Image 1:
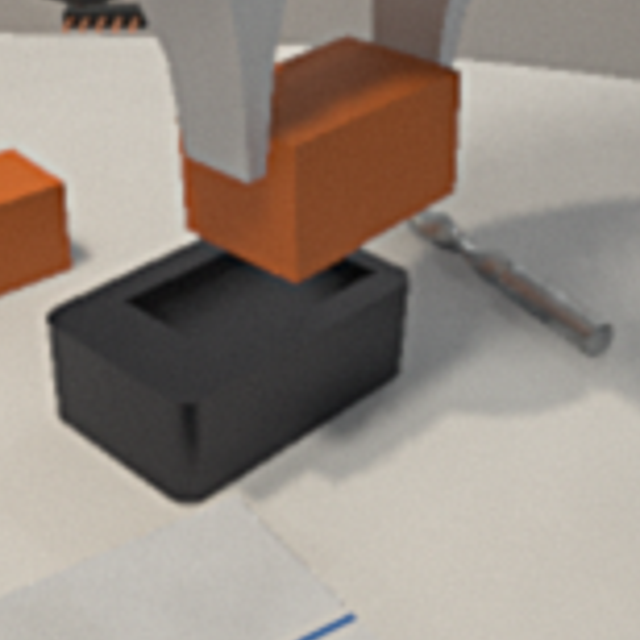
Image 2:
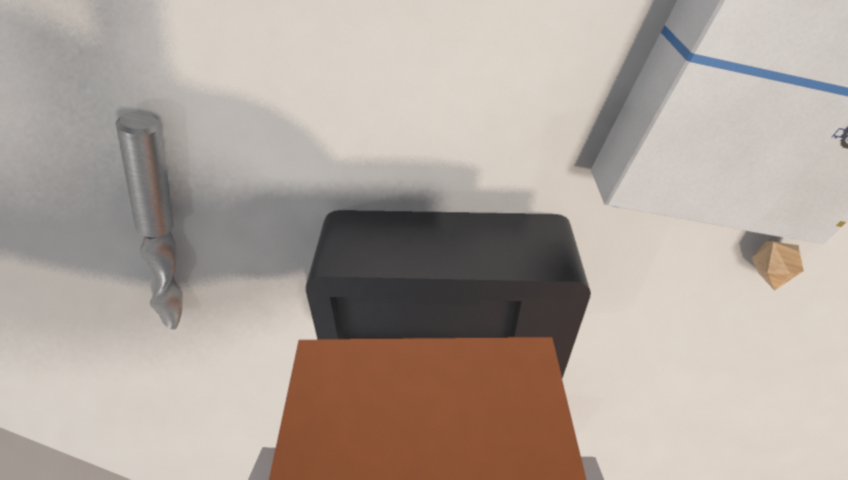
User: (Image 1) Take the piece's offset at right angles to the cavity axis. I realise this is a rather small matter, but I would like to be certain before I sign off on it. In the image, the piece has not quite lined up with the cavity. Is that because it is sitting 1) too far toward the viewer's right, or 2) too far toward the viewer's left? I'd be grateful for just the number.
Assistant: 1
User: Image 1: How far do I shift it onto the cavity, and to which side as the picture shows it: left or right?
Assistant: 16 mm to the left
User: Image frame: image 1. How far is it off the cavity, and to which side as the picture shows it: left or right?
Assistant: 16 mm to the right
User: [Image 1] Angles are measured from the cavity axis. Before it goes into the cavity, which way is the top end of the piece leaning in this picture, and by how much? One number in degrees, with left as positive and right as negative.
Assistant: 2°
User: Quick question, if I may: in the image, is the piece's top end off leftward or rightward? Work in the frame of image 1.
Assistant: It is off 2° leftward.
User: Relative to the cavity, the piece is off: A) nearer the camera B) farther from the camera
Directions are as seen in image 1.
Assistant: A
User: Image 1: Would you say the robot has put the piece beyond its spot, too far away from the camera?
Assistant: No
